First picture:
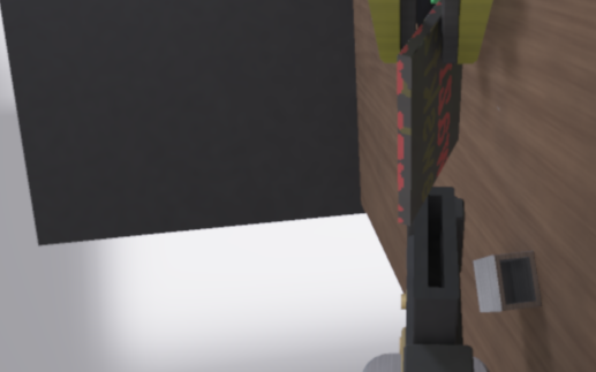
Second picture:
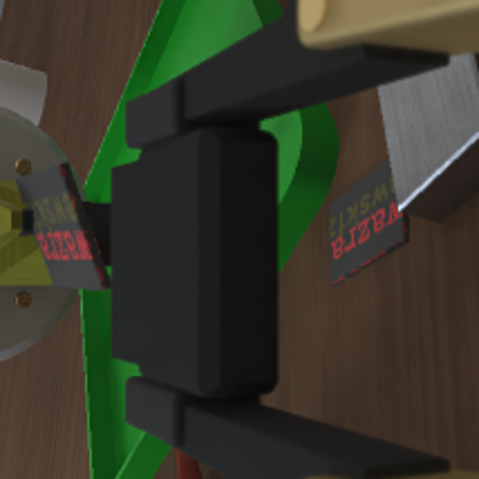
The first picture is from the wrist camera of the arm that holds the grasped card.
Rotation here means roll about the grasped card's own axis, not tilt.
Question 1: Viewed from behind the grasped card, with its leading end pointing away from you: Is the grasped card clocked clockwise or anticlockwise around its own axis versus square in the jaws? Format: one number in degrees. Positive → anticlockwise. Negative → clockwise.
-21
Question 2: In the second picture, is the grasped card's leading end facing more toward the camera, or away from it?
Toward
